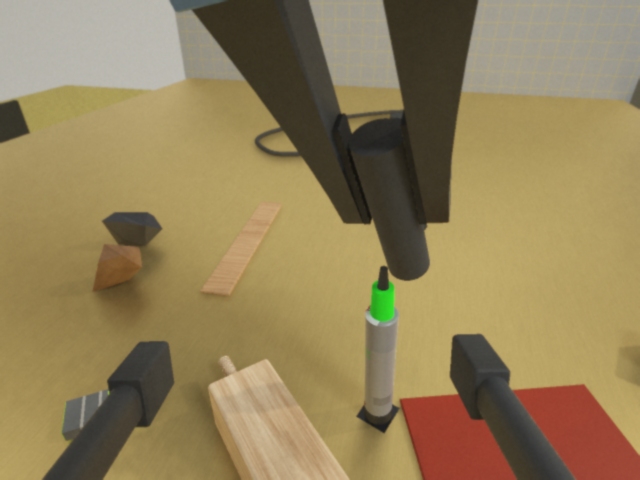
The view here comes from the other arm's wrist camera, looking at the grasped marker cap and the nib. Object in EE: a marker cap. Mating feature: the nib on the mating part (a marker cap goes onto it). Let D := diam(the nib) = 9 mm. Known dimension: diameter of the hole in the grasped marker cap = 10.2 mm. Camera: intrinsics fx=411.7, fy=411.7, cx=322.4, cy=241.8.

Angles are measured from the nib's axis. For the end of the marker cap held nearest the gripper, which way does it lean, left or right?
left
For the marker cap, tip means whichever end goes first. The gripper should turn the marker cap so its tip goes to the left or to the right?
So the tip goes to the left.
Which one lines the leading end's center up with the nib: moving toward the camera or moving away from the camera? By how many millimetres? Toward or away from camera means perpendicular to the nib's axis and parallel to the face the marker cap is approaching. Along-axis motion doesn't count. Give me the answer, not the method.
away, 1.9 mm
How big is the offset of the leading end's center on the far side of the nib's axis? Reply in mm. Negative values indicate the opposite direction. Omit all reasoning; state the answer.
-1.9
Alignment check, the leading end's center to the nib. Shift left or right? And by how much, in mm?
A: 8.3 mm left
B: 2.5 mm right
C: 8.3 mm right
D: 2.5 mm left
A
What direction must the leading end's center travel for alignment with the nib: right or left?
left
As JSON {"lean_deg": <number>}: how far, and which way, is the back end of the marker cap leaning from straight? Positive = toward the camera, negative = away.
{"lean_deg": 16}
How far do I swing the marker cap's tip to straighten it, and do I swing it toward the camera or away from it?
16°, toward the camera
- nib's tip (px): (383, 268)
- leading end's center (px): (408, 263)
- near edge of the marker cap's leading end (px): (409, 281)
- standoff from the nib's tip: 4.2 mm
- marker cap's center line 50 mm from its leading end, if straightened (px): (421, 117)
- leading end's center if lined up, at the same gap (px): (384, 258)
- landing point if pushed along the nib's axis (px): (407, 273)
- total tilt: 20 degrees
